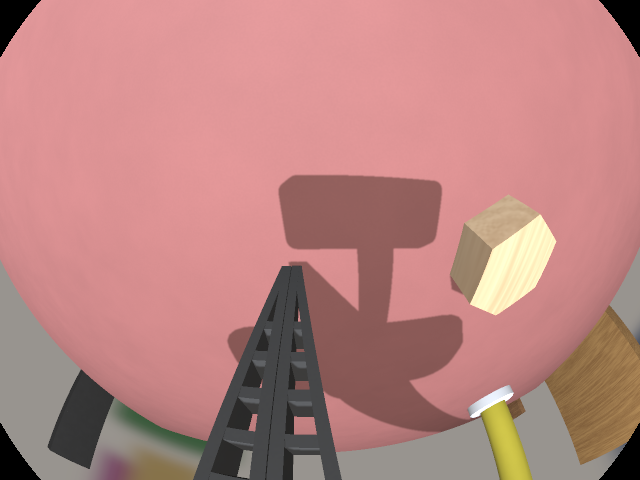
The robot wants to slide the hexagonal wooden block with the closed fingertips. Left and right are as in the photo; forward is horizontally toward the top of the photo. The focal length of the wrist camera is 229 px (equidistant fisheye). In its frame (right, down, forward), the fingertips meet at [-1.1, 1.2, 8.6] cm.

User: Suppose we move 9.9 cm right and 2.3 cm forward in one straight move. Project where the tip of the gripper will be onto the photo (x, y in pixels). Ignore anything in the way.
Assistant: [515, 220]

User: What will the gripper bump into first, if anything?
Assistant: The hexagonal wooden block
